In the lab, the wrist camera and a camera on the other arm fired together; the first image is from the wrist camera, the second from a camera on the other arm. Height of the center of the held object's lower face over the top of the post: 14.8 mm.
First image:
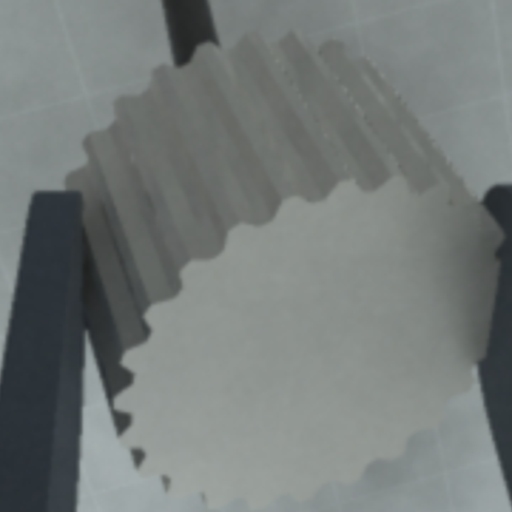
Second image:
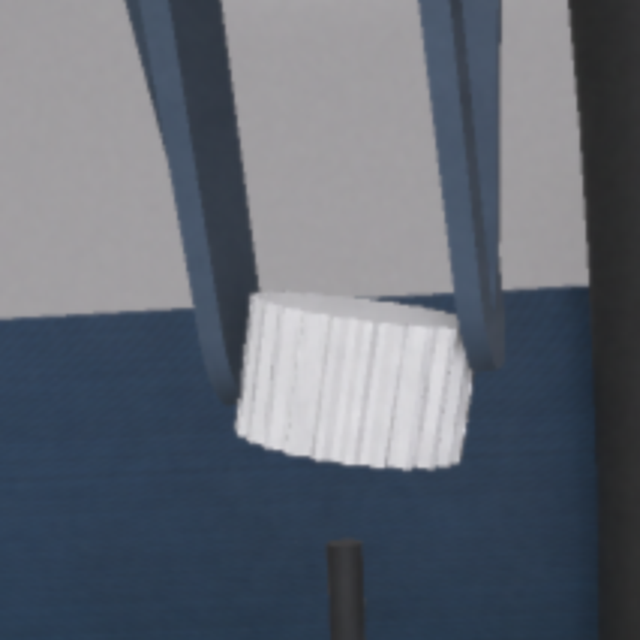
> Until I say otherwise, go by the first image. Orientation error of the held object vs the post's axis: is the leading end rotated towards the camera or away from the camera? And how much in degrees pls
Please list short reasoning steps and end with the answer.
Leading end at [238, 185]
10 mm back along its center line: [278, 263]
If it were straight, that would be at [258, 265]
The difference has a component of 4.1 px away from the camera
At about 8.79 px/mm, that's 4.1 / 8.79 = 0.5 mm
Its rear end leans asin(0.5 / 10) = 3° that way, so its leading end points towards the camera
Answer: 3° towards
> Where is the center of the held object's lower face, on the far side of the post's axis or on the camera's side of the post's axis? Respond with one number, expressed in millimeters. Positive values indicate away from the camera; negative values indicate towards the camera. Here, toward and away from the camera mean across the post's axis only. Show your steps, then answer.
The first image: leading end at [238, 185], post at [205, 94]
The second image: leading end at [348, 443], post at [344, 542]
Let g be the gap along the axis, d the offset away from the first image's camera, and s the offset to the right in the first image
s ≈ 1.2 mm
In the first image it looks 8.7 mm out along the axis: 0.61 g + 0.79 d - 0.01 s = 8.7
In the second image it looks 14.7 mm out along the axis: 0.98 g - 0.18 d = 14.7
Solving: g = 14.9 mm, d = -0.5 mm
Answer: -0.5
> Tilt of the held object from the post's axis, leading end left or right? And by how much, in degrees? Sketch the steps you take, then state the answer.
Leading end at [238, 185]
10 mm back along its center line: [278, 263]
If it were straight, that would be at [258, 265]
The difference has a component of 20.7 px right
At about 11.78 px/mm, that's 20.7 / 11.78 = 1.8 mm
Its rear end leans asin(1.8 / 10) = 10° that way, so its leading end points left
Answer: 10° left
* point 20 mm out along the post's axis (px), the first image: [236, 232]
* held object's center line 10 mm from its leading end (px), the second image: [357, 376]
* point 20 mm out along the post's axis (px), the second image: [338, 409]
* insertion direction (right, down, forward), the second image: [0.06, 0.96, 0.26]
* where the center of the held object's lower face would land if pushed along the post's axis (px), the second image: [351, 541]
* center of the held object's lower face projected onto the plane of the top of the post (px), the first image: [215, 87]
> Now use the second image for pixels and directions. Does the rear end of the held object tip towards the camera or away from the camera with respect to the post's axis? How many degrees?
3° towards
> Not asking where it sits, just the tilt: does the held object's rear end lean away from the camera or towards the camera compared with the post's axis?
towards
